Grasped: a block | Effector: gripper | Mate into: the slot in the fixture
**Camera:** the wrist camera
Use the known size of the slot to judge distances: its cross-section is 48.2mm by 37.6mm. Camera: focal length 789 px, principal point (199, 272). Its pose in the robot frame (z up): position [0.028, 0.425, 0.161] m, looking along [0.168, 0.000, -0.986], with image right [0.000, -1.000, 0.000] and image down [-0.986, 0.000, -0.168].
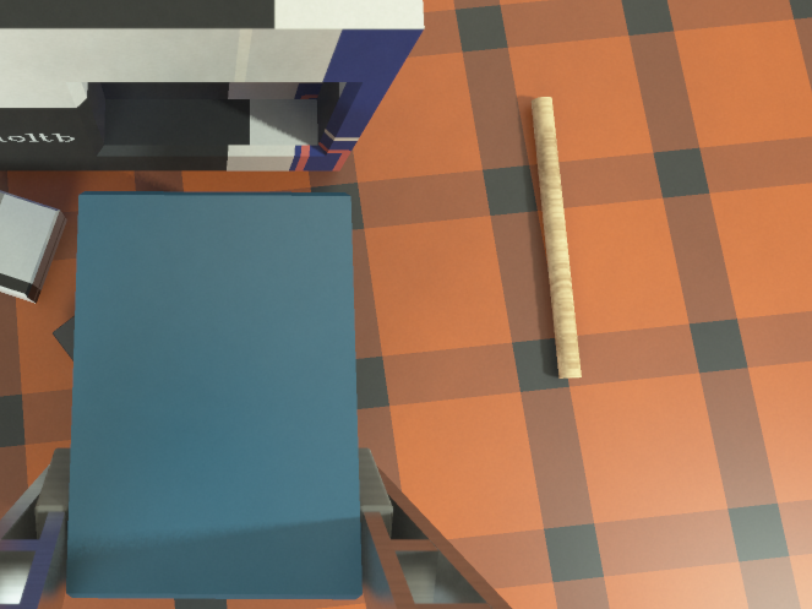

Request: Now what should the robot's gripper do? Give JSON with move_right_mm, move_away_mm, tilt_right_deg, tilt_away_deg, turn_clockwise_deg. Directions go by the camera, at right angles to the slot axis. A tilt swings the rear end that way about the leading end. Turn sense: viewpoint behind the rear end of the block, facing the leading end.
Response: {"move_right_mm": -0.1, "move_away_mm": -0.1, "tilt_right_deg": 0, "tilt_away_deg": 0, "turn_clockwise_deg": 0}

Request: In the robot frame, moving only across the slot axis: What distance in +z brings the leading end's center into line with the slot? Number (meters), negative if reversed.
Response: 0.0001

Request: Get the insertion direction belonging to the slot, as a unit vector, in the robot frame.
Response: [1.00, 0.00, 0.00]

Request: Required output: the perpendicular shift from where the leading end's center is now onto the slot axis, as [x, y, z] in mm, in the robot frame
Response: [0.0, 0.1, 0.1]
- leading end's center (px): (213, 215)
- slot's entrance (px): (212, 124)
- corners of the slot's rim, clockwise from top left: (78, 86), (349, 86), (318, 153), (104, 153)
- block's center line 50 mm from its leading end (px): (212, 476)
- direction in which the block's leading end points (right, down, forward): [0.00, -0.99, 0.17]
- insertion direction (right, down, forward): [0.00, -0.99, 0.17]
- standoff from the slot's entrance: 0.0189 m
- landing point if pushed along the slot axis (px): (212, 124)
